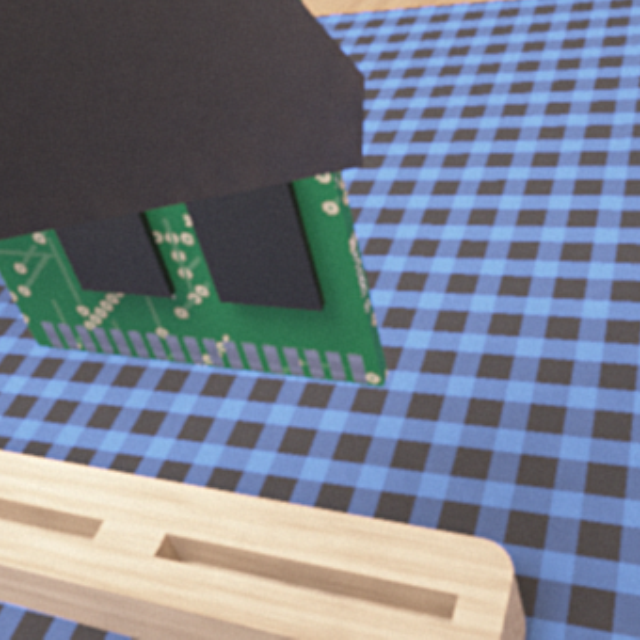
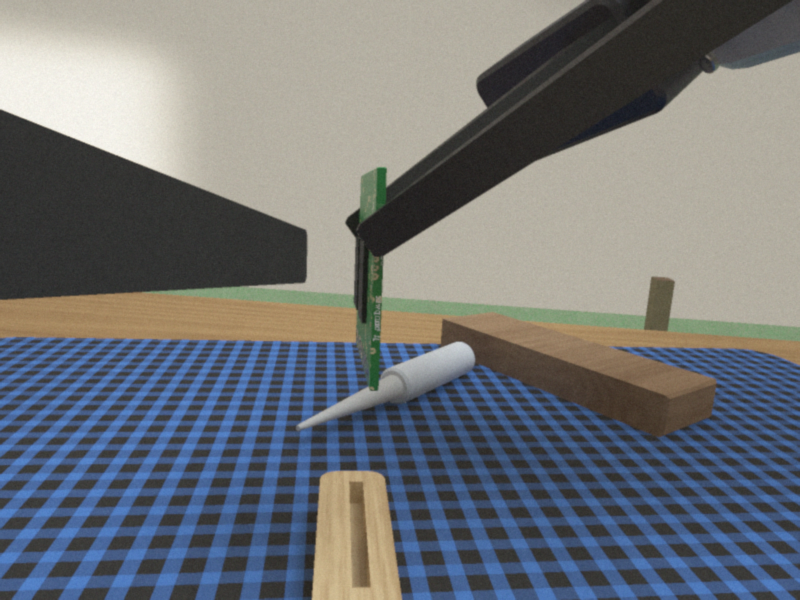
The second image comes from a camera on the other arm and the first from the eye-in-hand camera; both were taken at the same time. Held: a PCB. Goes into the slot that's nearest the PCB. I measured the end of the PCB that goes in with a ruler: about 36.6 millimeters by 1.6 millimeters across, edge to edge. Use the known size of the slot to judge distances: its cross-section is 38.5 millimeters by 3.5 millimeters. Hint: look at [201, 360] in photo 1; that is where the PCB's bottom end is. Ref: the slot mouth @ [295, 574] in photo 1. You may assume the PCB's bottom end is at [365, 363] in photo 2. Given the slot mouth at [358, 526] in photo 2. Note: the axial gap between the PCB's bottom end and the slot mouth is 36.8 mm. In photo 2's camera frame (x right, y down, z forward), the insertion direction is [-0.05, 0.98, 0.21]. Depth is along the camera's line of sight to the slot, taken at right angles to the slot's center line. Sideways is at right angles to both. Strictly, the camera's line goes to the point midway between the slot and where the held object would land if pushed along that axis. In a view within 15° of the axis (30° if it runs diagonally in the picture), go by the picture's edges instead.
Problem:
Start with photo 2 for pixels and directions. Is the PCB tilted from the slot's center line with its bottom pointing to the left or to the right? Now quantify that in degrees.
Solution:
0°
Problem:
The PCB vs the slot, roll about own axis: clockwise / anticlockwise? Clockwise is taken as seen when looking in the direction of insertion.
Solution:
Anticlockwise
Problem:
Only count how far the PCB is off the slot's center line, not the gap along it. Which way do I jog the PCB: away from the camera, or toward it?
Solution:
toward
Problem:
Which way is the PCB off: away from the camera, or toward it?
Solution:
away
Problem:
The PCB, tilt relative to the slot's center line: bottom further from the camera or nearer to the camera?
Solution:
Nearer
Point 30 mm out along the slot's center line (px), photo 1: [216, 405]
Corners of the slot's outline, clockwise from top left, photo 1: [165, 532], [458, 594], [451, 624], [153, 556]
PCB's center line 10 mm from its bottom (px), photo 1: [170, 283]
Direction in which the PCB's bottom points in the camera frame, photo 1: [0.21, 0.79, 0.57]
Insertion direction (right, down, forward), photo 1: [0.26, 0.79, 0.56]
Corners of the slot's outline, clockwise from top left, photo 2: [349, 481], [363, 481], [370, 587], [352, 587]
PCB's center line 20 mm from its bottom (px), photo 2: [368, 265]
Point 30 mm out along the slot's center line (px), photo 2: [363, 395]
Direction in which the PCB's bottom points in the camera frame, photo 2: [-0.04, 0.99, 0.16]
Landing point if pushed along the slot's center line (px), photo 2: [358, 524]
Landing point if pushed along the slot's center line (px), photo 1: [301, 576]
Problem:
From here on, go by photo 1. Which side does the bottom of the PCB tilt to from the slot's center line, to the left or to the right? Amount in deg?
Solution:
2° left
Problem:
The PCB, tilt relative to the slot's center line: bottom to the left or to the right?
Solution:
Left
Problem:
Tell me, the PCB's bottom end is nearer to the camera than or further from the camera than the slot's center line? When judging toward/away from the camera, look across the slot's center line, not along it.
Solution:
Nearer
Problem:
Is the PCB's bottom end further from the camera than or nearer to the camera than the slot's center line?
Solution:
Nearer
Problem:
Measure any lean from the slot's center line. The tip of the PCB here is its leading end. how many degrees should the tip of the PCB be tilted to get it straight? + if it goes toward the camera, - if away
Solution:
+2°
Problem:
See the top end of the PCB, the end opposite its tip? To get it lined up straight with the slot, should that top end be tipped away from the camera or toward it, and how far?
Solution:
Away from the camera, 2 degrees.
